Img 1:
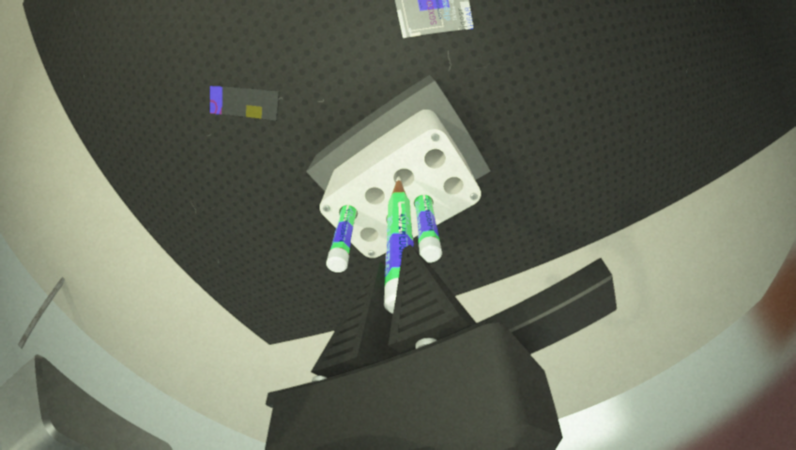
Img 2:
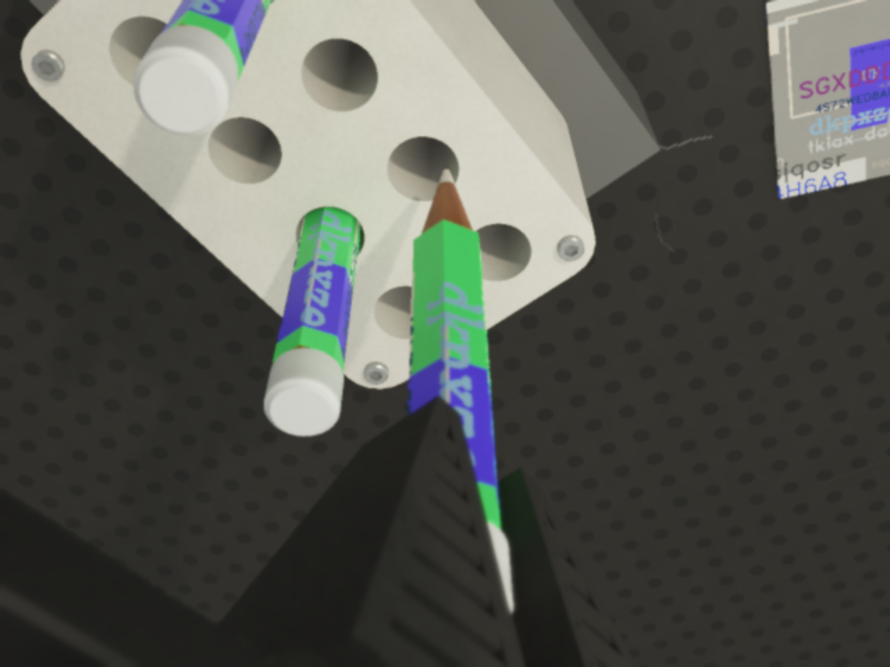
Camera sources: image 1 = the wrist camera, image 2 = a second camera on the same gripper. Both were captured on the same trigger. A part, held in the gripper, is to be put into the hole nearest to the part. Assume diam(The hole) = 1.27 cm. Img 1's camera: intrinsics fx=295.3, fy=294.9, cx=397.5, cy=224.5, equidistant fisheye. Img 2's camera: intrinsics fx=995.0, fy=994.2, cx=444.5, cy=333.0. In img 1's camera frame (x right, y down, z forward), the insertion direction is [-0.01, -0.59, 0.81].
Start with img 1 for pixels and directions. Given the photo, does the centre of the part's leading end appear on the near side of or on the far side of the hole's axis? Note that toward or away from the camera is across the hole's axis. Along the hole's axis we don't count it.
Near side
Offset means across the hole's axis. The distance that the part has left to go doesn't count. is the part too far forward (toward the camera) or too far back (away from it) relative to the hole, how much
too far forward, 4 mm
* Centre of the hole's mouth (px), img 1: (403, 177)
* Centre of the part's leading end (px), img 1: (398, 177)
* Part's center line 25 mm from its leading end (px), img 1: (399, 200)
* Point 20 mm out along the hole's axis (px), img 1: (404, 194)
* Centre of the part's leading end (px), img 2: (446, 172)
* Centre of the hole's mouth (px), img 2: (423, 169)
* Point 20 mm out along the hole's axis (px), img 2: (421, 227)
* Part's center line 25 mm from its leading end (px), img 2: (447, 251)
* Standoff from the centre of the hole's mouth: 8 mm
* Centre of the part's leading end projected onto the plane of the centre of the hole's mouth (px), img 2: (445, 151)
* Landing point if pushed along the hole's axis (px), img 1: (398, 171)
